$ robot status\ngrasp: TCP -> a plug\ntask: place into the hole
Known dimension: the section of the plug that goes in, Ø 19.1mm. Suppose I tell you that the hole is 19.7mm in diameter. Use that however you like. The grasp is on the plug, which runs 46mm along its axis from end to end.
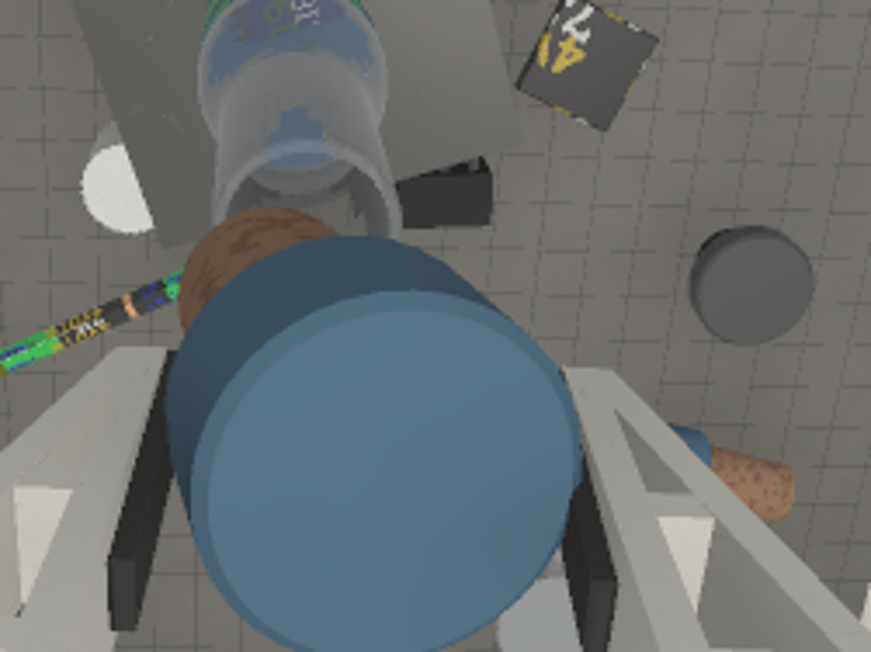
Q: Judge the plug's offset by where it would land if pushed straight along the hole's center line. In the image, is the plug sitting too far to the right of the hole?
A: No
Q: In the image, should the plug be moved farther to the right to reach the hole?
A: Yes
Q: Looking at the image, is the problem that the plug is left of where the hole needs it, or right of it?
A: It's left of it.
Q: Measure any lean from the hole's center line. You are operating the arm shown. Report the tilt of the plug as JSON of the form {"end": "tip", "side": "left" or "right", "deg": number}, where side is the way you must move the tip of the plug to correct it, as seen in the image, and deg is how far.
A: {"end": "tip", "side": "right", "deg": 10.2}
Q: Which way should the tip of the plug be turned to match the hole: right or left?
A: Right
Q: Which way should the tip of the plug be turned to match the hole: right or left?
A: Right
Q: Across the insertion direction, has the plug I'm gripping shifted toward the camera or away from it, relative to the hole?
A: It has shifted toward the camera.
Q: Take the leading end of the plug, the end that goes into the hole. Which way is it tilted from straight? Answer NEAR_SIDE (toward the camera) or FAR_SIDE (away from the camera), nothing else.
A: FAR_SIDE
